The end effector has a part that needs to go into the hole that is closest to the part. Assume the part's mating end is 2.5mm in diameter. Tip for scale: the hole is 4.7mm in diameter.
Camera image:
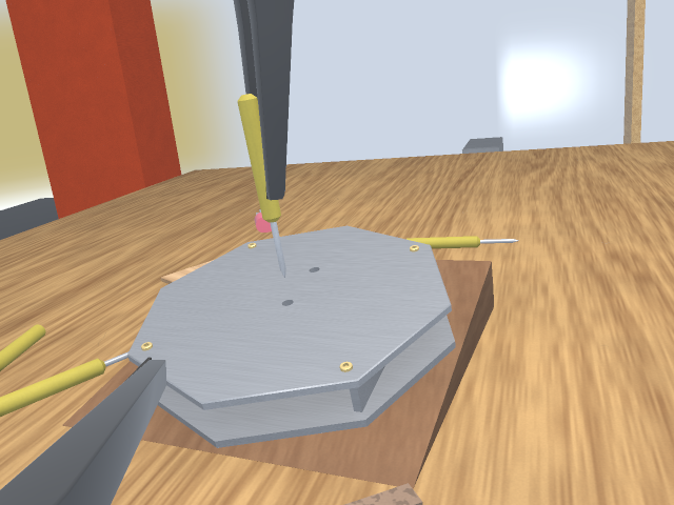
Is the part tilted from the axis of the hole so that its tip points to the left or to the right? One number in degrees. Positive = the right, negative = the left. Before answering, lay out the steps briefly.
Tip at (284, 277)
50 mm back along its center line: (258, 154)
If it were straight, that would be at (256, 159)
The difference has a component of 3.7 px to the right
At about 2.71 px/mm, that's 3.7 / 2.71 = 1.4 mm
Its rear end leans asin(1.4 / 50) = 2° that way, so its tip points to the left
Final answer: -2
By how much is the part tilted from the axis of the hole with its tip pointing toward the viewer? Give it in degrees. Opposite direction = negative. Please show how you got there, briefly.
Tip at (284, 277)
50 mm back along its center line: (258, 154)
If it were straight, that would be at (256, 159)
The difference has a component of 5.3 px away from the viewer
At about 0.73 px/mm, that's 5.3 / 0.73 = 7.3 mm
Its rear end leans asin(7.3 / 50) = 8° that way, so its tip points toward the viewer
Final answer: 8
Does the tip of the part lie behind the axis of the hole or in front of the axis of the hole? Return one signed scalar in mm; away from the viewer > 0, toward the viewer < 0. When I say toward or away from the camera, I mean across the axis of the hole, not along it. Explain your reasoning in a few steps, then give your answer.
Tip at (284, 277), hole at (287, 302)
Gap along the axis ≈ 9.9 mm
Pushed straight in, it lands at (290, 298)
Its miss has a component of 3.4 px away from the viewer
Scale that way ≈ 1.2 px/mm
Offset = 3.4 / 1.2 = 2.8 mm
Final answer: 2.8
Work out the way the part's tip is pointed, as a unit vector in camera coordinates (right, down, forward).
[0.17, 0.94, 0.30]
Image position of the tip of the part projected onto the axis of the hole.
(282, 281)
